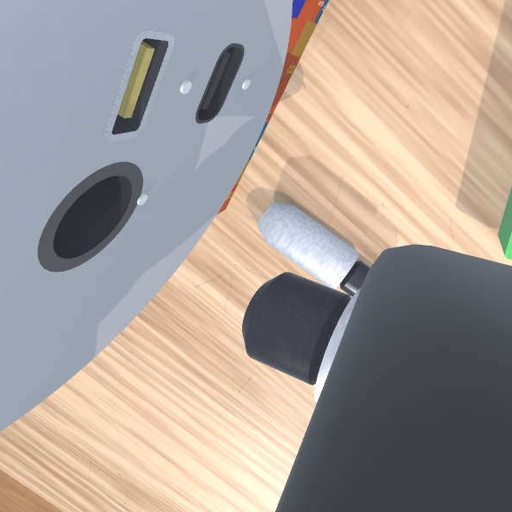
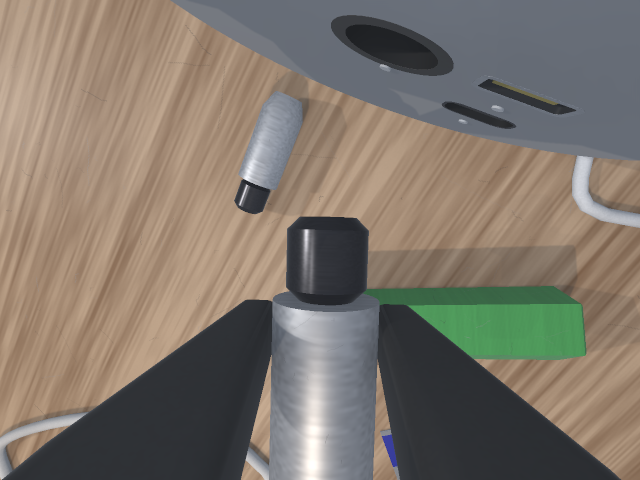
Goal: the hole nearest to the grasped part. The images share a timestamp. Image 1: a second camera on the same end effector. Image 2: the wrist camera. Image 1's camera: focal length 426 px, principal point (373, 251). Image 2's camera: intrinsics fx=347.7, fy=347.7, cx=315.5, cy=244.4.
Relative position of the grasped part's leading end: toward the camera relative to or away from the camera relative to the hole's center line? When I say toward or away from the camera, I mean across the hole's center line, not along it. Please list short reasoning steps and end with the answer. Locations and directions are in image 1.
Image 1: leading end at (261, 310), hole at (96, 217)
Image 2: leading end at (328, 217), hole at (390, 48)
Let g be the gap along the axis, d the offset away from image 1's camera, and s the offset downward in image 1
s ≈ -1.2 mm
In image 1 it looks 24.8 mm out along the axis: 0.91 g + 0.42 d = 24.8
In image 2 it looks 0.1 mm across the axis (right is positive): -0.6 d - 0.8 s = 0.1
Solving: g = 26.6 mm, d = 1.4 mm
So: Away
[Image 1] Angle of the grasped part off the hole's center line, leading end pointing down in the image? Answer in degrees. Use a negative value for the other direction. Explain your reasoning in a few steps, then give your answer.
Leading end at (261, 310)
10 mm back along its center line: (319, 334)
If it were straight, that would be at (316, 344)
The difference has a component of 9.8 px up in the image
At about 6.84 px/mm, that's 9.8 / 6.84 = 1.4 mm
Its tail end leans asin(1.4 / 10) = 8° that way, so its leading end points down in the image
So: 8
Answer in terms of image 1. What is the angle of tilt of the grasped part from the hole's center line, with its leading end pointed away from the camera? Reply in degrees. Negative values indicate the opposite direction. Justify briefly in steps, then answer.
If it were straight, the grasped part would be seen about 87° from end-on
It's seen about 66° from end-on
Its tail end leans 87 - 66 = 21° toward the camera, so its leading end points away from the camera
So: 21
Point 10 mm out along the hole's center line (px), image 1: (157, 255)
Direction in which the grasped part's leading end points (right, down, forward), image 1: [-0.92, -0.33, 0.22]
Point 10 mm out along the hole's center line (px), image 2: (365, 117)
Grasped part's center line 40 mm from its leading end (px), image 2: (321, 444)
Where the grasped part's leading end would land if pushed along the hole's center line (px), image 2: (390, 52)
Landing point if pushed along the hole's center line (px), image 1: (105, 213)
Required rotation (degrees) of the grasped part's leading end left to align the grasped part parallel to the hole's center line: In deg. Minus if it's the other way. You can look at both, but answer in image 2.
-19
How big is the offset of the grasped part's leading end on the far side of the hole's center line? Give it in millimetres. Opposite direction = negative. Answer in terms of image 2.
1.9
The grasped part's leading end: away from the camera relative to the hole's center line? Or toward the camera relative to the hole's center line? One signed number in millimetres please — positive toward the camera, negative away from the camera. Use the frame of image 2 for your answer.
-1.9
